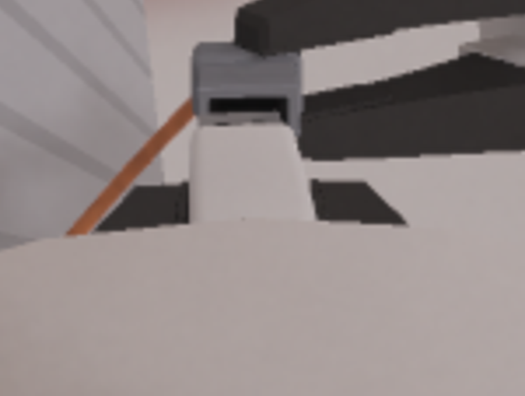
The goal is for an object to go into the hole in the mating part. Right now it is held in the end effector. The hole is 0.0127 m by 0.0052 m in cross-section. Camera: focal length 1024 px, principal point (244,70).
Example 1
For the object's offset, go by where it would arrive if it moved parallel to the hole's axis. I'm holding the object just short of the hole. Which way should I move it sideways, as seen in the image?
Right.

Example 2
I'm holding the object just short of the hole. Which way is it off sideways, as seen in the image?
Left.

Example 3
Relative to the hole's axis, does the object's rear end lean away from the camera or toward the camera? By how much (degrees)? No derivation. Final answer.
0°

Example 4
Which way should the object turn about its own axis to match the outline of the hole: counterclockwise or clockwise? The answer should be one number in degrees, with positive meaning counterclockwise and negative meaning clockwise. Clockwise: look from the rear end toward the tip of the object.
0
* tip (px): (239,126)
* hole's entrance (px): (248,112)
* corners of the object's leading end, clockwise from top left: (198,113), (278,110), (279,138), (200,141)
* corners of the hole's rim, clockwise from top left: (207,98), (289,95), (289,127), (208,129)
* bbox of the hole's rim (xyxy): [207, 95, 289, 129]
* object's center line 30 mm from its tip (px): (248,205)
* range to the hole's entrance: 16.0 cm
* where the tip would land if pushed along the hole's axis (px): (238,115)
